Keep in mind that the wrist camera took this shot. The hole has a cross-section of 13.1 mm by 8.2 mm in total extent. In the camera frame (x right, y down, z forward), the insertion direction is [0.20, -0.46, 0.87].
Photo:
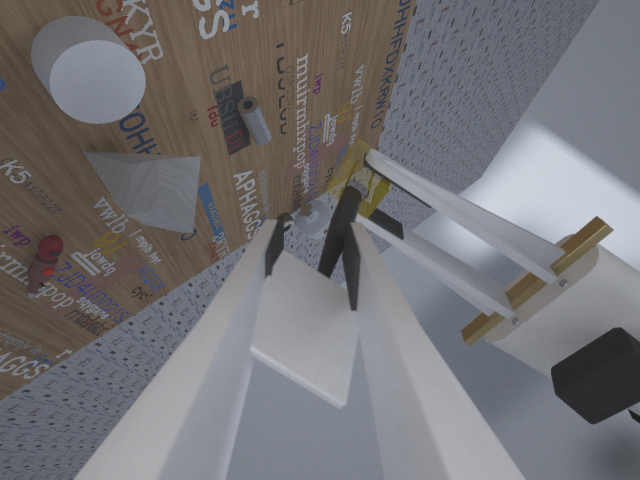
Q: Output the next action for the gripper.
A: Move the gripped spatula handle 1 mm right. Then guide it straight in.
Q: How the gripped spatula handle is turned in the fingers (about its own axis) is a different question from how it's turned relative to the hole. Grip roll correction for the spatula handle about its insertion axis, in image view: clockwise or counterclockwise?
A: counterclockwise
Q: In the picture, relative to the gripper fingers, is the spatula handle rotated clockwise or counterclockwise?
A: It's rotated clockwise.
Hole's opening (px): (356, 190)
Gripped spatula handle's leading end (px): (354, 190)
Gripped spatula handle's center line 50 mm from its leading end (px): (337, 235)
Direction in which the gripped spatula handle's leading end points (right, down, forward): [0.20, -0.46, 0.87]
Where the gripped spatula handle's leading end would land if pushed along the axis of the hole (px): (354, 188)
